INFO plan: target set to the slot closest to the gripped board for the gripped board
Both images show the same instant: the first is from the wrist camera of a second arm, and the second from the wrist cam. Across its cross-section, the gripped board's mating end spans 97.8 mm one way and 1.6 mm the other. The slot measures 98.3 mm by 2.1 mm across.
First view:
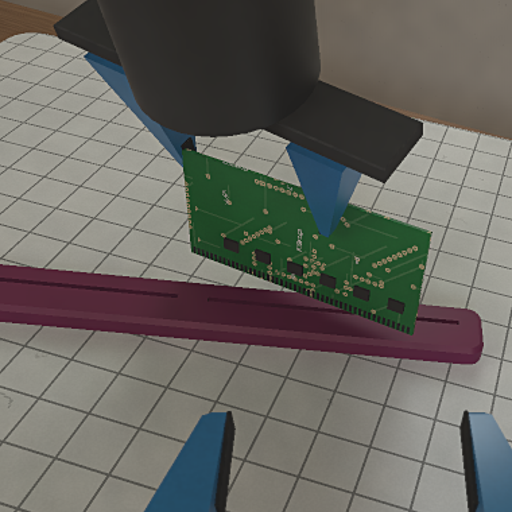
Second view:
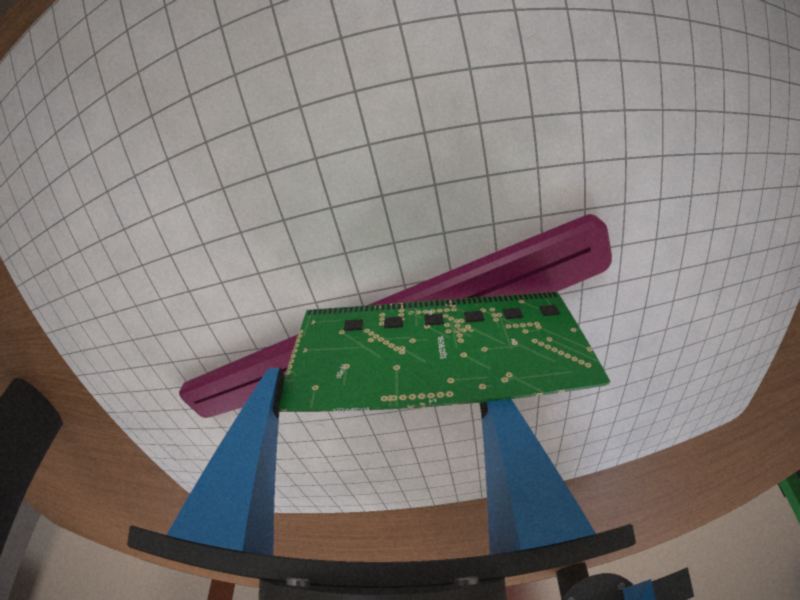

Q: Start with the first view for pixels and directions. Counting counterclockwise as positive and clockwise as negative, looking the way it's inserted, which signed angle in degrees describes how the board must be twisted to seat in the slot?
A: 21.4°
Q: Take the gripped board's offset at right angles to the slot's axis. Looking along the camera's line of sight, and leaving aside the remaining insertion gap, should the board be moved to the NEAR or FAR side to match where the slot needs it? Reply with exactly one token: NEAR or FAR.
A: NEAR
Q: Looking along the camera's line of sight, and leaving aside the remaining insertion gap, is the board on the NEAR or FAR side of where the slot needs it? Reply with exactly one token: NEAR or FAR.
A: FAR
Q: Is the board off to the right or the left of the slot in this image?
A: The left
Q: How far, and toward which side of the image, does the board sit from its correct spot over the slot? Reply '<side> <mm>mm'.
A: left 14.5mm
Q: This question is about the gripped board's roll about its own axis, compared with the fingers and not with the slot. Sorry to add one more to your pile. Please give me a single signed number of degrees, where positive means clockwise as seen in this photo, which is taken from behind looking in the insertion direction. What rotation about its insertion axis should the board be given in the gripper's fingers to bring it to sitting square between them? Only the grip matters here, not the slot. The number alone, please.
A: 6.8
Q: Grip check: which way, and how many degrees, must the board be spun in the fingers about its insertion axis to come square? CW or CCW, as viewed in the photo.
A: CW 6.8°
